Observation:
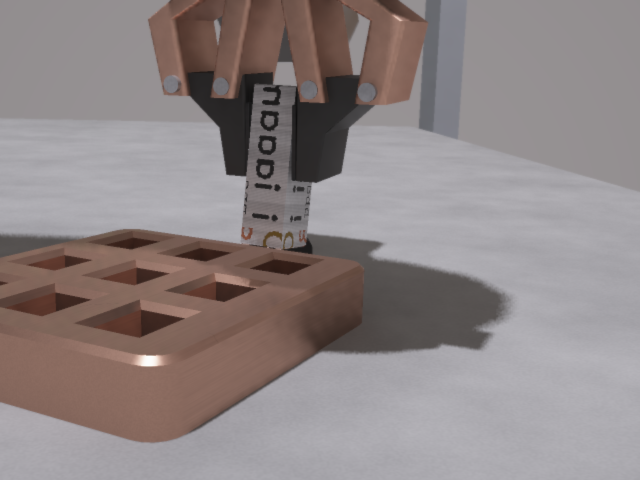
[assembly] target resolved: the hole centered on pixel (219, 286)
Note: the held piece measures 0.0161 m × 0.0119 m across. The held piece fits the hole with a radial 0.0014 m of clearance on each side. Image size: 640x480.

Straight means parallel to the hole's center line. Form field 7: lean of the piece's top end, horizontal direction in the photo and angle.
Right, 4°

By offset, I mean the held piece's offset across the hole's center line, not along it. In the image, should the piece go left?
Yes

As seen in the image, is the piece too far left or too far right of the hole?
Too far right

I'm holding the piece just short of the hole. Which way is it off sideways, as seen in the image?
Right.

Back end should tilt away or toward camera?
toward

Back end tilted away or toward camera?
away

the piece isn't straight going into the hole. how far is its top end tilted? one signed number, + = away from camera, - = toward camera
+6°

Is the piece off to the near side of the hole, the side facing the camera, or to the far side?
far

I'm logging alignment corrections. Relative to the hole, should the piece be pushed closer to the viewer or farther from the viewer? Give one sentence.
It should be pushed closer to the viewer.

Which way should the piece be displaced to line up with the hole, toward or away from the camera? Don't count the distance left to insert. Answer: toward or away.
toward
